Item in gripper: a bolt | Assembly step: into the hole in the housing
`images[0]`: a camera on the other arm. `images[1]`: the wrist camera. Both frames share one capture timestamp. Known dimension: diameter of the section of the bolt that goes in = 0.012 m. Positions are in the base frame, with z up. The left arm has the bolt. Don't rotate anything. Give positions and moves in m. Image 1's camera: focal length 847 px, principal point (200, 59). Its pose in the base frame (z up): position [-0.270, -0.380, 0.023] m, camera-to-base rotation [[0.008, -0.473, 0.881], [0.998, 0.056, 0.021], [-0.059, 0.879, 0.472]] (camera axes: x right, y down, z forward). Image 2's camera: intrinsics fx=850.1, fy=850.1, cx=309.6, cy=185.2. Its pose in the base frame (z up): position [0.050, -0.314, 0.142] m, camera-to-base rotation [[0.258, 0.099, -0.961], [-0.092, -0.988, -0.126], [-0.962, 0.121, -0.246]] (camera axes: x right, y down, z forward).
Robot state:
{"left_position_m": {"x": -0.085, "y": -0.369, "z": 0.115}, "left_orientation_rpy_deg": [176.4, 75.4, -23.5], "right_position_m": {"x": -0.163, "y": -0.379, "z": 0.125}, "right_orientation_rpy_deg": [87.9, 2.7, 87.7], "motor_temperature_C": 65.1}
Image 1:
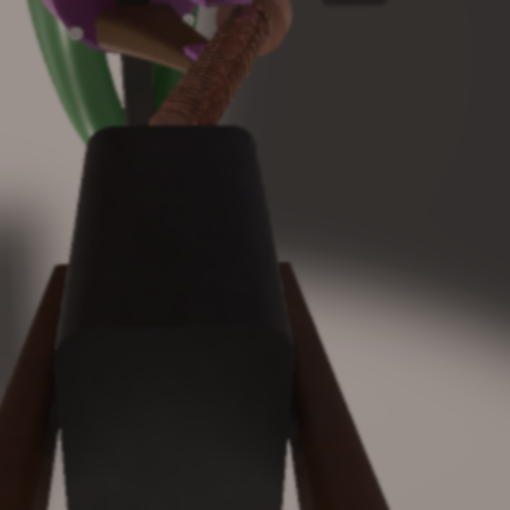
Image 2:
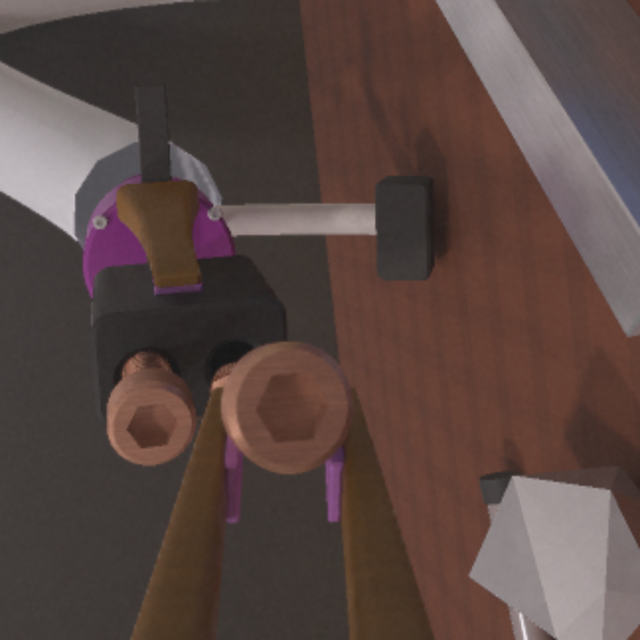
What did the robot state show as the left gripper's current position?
{"x": -0.085, "y": -0.369, "z": 0.115}

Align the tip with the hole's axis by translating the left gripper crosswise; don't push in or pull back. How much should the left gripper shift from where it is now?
{"x": 0.000, "y": -0.003, "z": -0.003}

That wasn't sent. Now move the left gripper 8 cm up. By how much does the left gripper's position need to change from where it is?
{"x": 0.000, "y": 0.000, "z": 0.080}

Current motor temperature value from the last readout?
65.1 C
